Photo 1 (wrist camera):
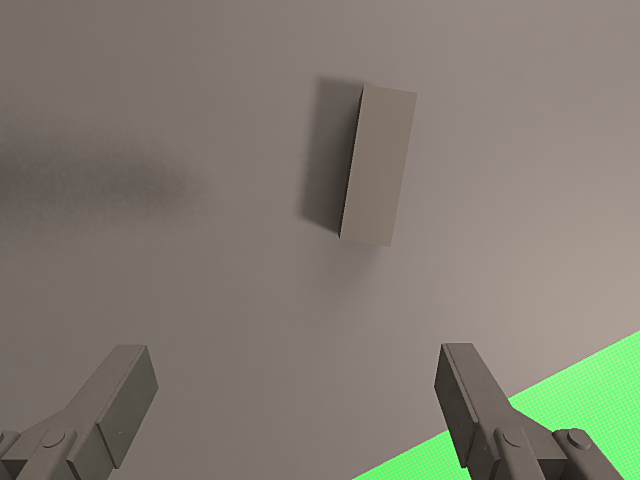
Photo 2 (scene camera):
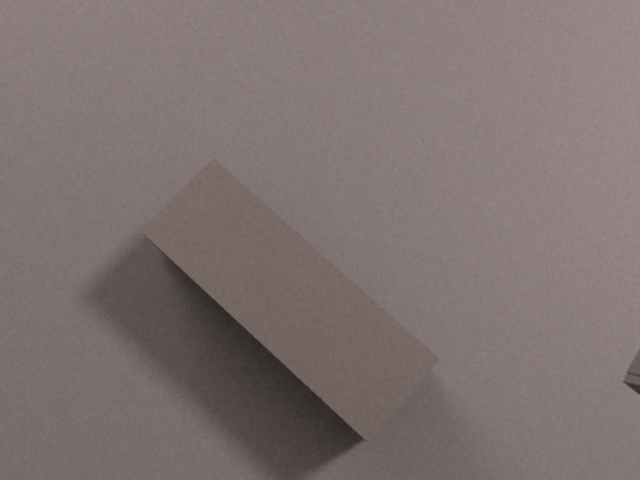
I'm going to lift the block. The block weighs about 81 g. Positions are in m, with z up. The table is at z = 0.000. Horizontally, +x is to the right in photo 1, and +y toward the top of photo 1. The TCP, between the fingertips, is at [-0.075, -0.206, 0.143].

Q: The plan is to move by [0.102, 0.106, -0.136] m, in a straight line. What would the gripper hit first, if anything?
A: The block

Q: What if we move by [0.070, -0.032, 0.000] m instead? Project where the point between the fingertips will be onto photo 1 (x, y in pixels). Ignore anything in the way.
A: [501, 457]

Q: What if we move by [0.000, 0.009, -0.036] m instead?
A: [301, 308]

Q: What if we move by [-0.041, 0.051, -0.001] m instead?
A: [166, 211]
